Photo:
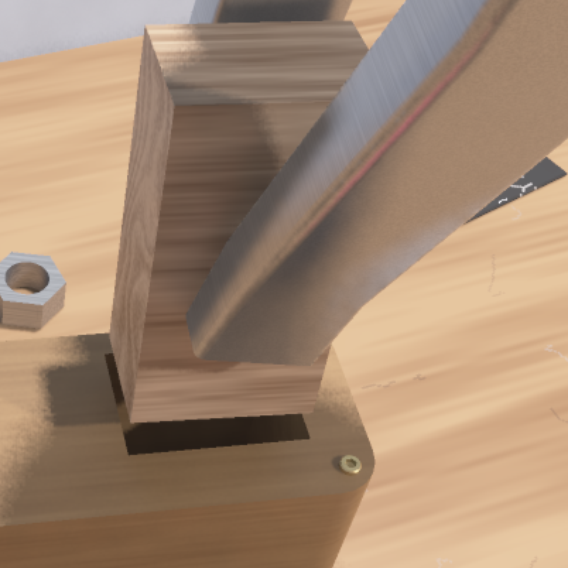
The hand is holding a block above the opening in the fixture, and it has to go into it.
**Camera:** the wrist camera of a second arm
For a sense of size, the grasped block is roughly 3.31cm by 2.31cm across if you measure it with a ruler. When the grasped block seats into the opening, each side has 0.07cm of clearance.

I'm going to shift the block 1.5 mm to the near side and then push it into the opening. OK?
Not yet. That move goes the wrong way. Swing the block's tail end 7 deg to the near side, pivoting on its lower end. Move the block 1.5 mm to the far side. Then push it straight in.
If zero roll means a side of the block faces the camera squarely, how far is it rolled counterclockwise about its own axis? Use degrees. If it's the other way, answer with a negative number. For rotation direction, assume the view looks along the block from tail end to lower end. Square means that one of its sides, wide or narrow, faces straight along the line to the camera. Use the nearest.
20
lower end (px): (208, 373)
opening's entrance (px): (205, 395)
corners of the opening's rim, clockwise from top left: (104, 353), (276, 340), (310, 438), (128, 455)
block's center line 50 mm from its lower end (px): (252, 142)
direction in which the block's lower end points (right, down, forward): [-0.04, 0.71, 0.70]
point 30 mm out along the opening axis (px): (231, 285)
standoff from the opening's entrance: 8.0 mm
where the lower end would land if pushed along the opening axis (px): (201, 400)
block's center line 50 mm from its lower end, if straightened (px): (257, 165)
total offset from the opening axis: 1.5 mm
